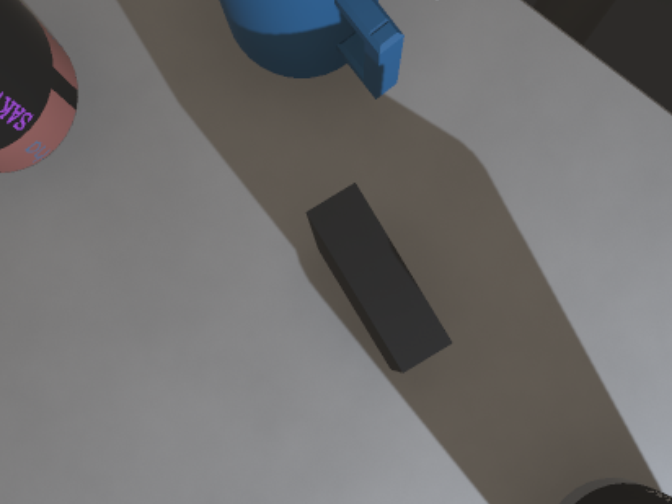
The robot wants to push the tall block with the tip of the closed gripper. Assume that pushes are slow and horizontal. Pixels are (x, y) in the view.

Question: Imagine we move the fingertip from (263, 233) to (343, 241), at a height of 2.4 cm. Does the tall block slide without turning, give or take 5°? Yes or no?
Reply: No
